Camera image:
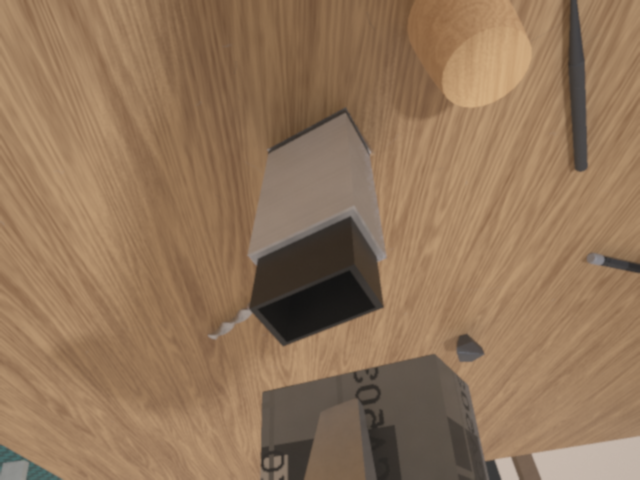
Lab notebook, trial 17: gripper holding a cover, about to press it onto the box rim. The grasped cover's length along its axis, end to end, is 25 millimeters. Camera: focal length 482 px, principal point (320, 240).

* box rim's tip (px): (316, 308)
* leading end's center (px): (366, 387)
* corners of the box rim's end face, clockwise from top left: (248, 309), (354, 264), (384, 307), (282, 346)
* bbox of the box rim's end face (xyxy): [248, 264, 384, 346]
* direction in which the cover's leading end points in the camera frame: [-0.05, -0.83, 0.55]
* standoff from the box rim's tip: 32 mm
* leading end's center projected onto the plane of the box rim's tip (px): (358, 292)

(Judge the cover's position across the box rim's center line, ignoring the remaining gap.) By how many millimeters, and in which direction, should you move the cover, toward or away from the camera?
6 mm away from the camera

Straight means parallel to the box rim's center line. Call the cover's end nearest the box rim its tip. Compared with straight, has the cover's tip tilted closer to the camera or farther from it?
Closer to the camera.

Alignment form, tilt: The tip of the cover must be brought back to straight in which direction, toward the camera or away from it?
The tip must be brought back 20° away from the camera.

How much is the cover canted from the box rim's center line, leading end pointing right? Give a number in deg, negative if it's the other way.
-2

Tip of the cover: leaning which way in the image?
Left

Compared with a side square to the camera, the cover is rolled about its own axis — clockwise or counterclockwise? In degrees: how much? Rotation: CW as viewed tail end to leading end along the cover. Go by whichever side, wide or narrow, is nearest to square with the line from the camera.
counterclockwise, 23 degrees

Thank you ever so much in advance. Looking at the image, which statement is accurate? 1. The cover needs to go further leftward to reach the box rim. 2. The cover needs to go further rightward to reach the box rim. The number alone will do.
1

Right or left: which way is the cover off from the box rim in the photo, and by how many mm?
Right, 12 mm
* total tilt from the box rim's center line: 20 degrees
